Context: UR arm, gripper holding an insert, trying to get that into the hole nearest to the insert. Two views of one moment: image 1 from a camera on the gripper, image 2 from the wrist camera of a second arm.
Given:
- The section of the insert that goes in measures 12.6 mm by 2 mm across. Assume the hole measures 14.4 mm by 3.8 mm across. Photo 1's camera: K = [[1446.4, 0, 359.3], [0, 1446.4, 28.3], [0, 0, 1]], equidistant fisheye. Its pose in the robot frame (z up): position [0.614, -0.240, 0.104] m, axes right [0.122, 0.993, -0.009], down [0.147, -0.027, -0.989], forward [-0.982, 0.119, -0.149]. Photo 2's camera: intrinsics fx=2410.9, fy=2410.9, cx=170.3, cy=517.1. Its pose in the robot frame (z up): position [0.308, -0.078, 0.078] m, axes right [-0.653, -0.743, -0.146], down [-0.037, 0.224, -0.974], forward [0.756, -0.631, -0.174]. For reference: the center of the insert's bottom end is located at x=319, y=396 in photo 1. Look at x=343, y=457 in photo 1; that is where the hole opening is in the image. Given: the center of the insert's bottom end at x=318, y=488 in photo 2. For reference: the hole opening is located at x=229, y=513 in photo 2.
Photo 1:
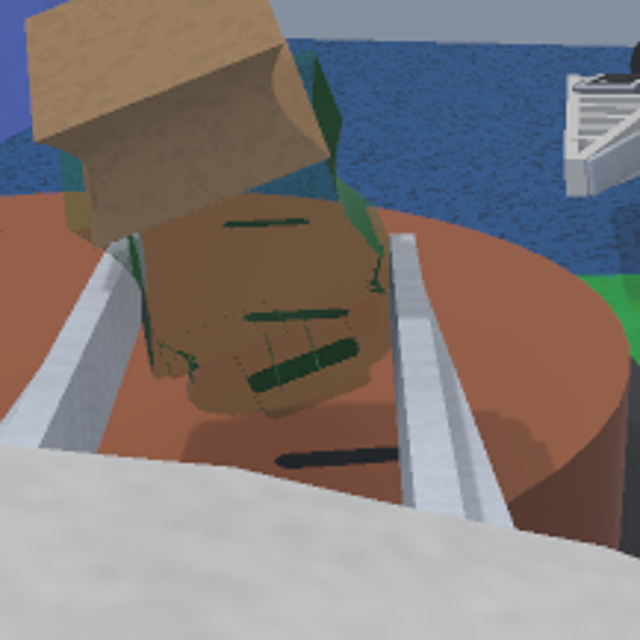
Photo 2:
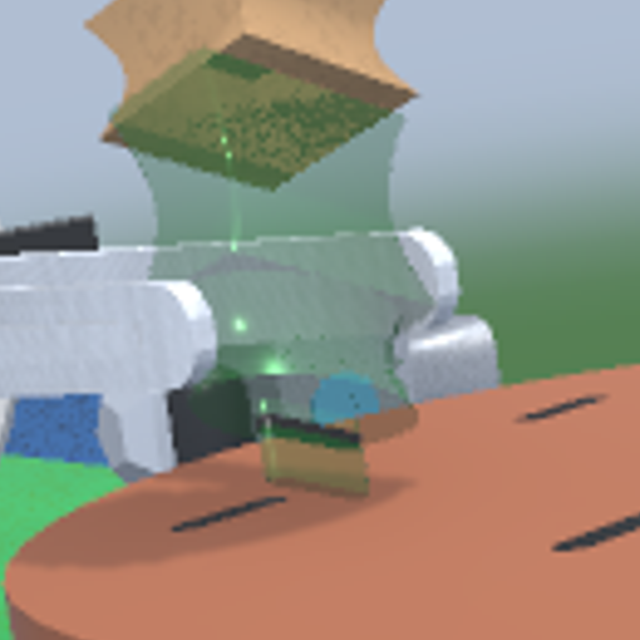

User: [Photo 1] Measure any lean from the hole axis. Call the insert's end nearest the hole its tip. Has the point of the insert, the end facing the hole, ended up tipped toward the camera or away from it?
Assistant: Away from it
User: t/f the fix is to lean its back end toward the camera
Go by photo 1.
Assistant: false
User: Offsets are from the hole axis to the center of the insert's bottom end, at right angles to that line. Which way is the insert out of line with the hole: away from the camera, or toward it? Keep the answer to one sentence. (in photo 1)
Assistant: It is out of line away from the camera.
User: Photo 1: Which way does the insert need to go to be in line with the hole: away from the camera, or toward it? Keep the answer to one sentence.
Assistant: It needs to go toward the camera.
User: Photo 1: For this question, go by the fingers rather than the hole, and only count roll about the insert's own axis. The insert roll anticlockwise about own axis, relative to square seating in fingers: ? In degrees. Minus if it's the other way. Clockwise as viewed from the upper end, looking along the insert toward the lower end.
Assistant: 13
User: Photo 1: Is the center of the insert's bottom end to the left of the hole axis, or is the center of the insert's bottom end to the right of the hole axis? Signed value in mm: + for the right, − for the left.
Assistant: -2
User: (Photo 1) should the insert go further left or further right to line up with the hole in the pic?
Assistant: further right
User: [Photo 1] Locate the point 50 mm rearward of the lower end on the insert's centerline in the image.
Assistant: x=150, y=43
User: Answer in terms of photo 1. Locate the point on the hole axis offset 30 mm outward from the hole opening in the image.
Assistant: x=339, y=182
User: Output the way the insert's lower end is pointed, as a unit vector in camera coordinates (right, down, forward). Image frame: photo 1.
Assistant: [0.29, 0.79, 0.54]
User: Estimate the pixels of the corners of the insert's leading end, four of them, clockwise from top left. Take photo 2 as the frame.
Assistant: x=264, y=483, x=278, y=475, x=371, y=493, x=356, y=501
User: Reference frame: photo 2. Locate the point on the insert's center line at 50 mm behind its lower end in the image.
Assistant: x=242, y=16
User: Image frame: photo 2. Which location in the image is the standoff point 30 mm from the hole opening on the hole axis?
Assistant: x=183, y=195
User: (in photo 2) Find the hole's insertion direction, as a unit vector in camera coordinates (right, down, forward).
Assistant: [0.15, 0.97, 0.17]
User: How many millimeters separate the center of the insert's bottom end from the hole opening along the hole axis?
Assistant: 2 mm
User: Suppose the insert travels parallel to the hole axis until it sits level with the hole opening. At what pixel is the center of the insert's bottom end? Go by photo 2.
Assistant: x=322, y=514
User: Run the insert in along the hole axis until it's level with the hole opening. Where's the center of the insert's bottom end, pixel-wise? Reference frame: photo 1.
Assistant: x=319, y=416
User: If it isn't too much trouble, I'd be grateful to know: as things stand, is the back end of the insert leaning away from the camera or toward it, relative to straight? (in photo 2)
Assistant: Away
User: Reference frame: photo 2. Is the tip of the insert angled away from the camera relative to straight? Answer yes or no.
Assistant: no
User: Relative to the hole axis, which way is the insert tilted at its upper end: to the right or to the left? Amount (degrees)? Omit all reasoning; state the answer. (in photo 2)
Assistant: Left, 1 degree
